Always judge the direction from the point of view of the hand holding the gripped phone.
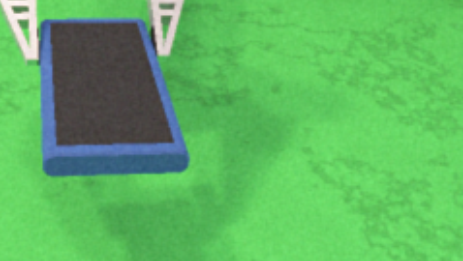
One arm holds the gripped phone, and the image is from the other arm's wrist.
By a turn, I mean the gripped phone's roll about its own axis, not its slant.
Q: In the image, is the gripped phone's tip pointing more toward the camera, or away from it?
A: Toward
